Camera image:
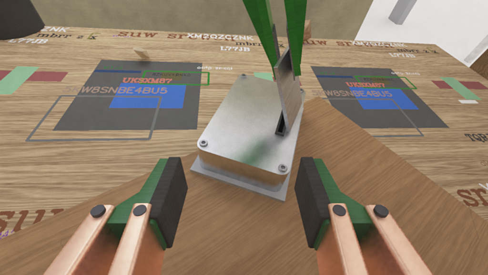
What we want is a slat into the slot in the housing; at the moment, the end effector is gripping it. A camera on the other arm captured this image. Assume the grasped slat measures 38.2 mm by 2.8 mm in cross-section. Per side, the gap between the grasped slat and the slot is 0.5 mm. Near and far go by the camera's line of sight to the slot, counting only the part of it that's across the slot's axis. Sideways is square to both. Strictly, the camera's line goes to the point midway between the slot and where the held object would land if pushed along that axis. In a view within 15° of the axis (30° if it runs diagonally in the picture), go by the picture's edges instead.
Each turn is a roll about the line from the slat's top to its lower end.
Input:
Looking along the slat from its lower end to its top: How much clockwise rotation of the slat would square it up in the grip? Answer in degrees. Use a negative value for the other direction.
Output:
18
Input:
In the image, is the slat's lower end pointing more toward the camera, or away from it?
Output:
away
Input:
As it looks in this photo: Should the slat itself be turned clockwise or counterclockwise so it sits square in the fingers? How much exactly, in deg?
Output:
counterclockwise, 18°
